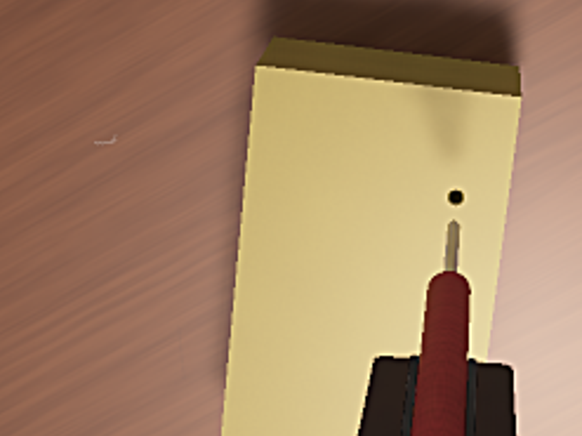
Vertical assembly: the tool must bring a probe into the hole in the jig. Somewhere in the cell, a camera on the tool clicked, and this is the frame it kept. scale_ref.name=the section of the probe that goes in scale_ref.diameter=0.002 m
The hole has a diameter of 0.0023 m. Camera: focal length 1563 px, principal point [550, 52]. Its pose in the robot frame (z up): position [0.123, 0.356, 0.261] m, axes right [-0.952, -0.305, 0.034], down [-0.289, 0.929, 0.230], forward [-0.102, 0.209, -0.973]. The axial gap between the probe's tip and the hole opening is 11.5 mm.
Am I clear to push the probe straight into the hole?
Yes. It's lined up and straight, so push it straight in.

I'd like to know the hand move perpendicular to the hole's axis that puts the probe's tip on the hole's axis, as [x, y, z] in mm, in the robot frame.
[0.0, 0.2, 0.0]

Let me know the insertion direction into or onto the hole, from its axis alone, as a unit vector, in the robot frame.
[0.00, 0.00, -1.00]

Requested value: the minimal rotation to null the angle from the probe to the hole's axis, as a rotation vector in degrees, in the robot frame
[0, 0, 0]
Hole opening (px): [455, 197]
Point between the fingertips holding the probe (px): [442, 374]
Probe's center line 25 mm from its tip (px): [449, 282]
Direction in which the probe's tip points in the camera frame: [-0.03, -0.24, 0.97]
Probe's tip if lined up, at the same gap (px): [454, 221]
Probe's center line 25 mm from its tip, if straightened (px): [449, 280]
